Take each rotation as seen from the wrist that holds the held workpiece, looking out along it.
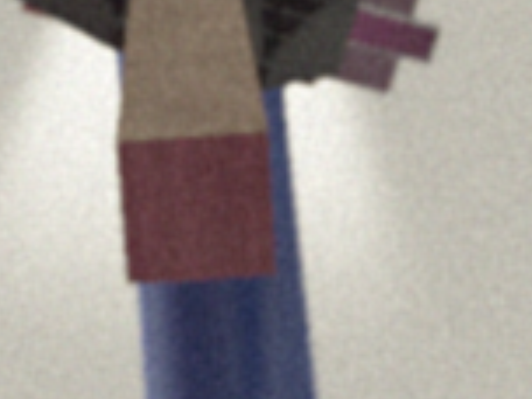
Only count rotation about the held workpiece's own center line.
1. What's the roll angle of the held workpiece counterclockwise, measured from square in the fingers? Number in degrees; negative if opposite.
-19
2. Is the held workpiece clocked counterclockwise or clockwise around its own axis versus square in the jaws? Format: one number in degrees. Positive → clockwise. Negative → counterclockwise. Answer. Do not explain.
19
